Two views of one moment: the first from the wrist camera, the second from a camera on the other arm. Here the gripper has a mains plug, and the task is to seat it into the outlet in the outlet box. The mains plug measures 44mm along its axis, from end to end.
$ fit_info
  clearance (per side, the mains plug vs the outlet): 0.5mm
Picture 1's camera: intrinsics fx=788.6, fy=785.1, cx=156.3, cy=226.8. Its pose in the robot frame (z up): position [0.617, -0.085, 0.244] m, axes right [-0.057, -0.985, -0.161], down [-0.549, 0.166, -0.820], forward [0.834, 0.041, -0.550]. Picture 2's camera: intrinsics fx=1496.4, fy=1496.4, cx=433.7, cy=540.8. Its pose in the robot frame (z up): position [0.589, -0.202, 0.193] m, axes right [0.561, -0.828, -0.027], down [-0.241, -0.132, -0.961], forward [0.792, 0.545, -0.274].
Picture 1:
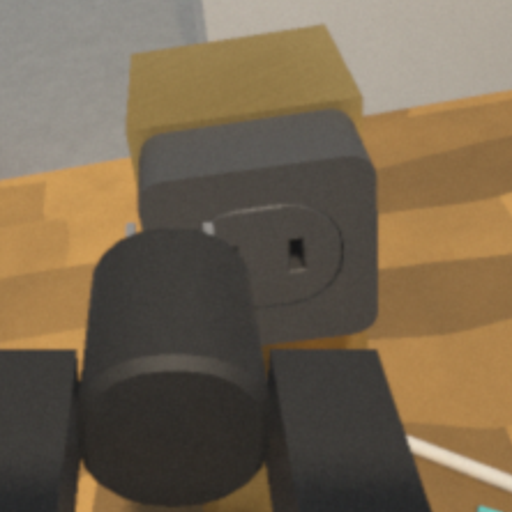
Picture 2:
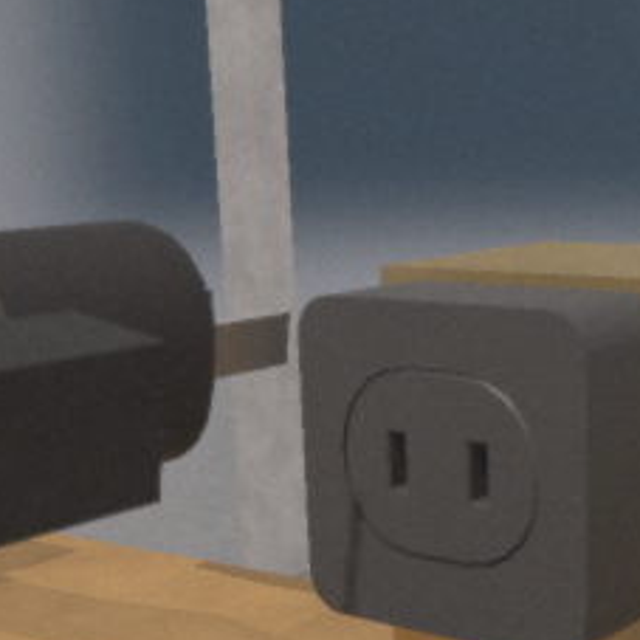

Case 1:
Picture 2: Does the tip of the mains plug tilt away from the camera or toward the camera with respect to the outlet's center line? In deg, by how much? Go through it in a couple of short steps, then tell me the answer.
If it were straight, the mains plug would be seen about 45° from end-on
It's seen about 45° from end-on
Its tail end leans 45 - 45 = 0°
=> 0°

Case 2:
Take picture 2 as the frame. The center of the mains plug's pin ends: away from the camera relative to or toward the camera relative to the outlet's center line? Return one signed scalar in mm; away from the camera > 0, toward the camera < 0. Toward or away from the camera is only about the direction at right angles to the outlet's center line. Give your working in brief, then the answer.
Picture 2: tip at [247, 324], outlet at [436, 468]
Picture 1: tip at [169, 237], outlet at [264, 259]
Let g be the gap along the axis, d the offset away from picture 2's camera, and s the offset downward in picture 2
s ≈ -22.6 mm
In picture 2 it looks 16.3 mm out along the axis: 0.64 g + 0.77 d + 0.07 s = 16.3
In picture 1 it looks -14.8 mm across the axis (right is positive): -0.98 d + 0.2 s = -14.8
Solving: g = 15.3 mm, d = 10.5 mm
=> 10.5

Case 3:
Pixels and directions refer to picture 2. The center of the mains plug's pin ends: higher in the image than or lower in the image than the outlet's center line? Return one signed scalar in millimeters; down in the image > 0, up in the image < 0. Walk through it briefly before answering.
Tip at [247, 324], outlet at [436, 468]
Gap along the axis ≈ 15.6 mm
Pushed straight in, it lands at [332, 309]
Its miss has a component of 178.8 px up in the image
Scale that way ≈ 7.93 px/mm
Offset = 178.8 / 7.93 = 22.5 mm
=> -22.5

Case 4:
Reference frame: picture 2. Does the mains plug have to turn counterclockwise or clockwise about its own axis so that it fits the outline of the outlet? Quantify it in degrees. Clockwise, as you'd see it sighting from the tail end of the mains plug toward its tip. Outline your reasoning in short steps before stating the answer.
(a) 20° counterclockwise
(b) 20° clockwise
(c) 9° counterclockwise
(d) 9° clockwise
Across its tip, its midline runs from [245, 349] to [248, 298]
Matched to the outlet, that would run from [248, 350] to [245, 298]
So it's rolled about 9° clockwise
=> c

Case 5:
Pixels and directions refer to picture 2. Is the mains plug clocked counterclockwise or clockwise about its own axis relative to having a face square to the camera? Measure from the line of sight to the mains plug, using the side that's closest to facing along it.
clockwise

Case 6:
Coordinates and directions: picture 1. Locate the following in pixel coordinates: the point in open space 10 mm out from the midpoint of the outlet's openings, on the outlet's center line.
[270, 291]

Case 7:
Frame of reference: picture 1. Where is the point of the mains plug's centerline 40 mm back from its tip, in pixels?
[173, 417]

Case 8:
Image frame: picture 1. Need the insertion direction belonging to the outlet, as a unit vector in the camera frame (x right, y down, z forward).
[0.00, -0.56, 0.83]

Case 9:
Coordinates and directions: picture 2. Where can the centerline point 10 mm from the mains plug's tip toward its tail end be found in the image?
[186, 335]

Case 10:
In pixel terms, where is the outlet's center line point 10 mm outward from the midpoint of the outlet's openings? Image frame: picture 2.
[386, 484]

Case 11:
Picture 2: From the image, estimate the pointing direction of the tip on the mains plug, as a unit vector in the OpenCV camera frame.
[0.61, -0.23, 0.76]

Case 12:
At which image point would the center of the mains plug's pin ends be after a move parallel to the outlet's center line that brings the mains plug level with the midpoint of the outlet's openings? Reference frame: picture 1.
[168, 189]

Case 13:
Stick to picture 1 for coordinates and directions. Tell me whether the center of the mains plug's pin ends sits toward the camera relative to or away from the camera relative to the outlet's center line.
toward

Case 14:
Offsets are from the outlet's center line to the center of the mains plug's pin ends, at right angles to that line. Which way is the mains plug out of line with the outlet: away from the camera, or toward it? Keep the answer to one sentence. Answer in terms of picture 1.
It is out of line toward the camera.
